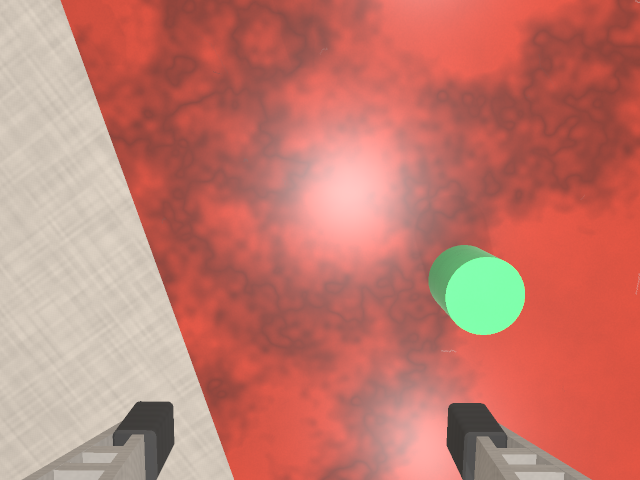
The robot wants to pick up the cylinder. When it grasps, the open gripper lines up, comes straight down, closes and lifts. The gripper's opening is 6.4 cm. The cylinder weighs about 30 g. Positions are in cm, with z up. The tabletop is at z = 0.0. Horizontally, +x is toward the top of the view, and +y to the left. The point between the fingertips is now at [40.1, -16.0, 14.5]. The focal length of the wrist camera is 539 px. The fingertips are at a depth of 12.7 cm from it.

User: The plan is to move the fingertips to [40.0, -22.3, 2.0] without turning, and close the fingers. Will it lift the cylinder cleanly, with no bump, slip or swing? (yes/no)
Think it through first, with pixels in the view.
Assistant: Open fingertips: [379, 298] and [516, 299]
Their height above the table: 2.0 cm
Way in: clear.
The fingers overlap it by 1.5 cm from their tips.
Width at the pads: 3.4 cm
Once gripped, the pads press on it about 5° from head-on.
Weight: about 30 g
Center of mass: [473, 287], 0.5 cm horizontally from the middle of where it's gripped
The pads can hold that.
Answer: yes
